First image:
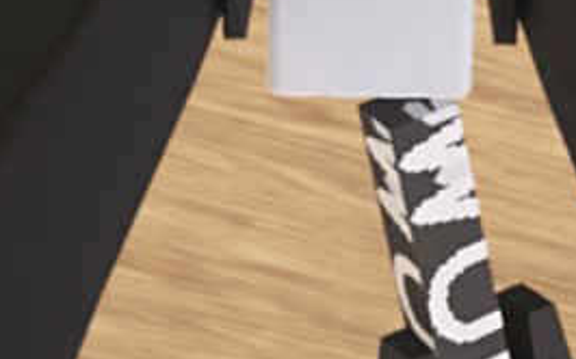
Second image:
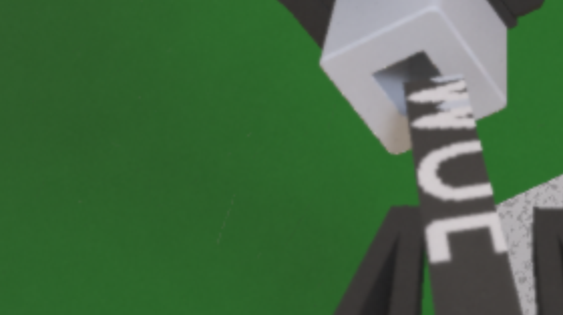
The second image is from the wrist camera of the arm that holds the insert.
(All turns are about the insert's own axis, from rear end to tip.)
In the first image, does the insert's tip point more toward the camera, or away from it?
Toward
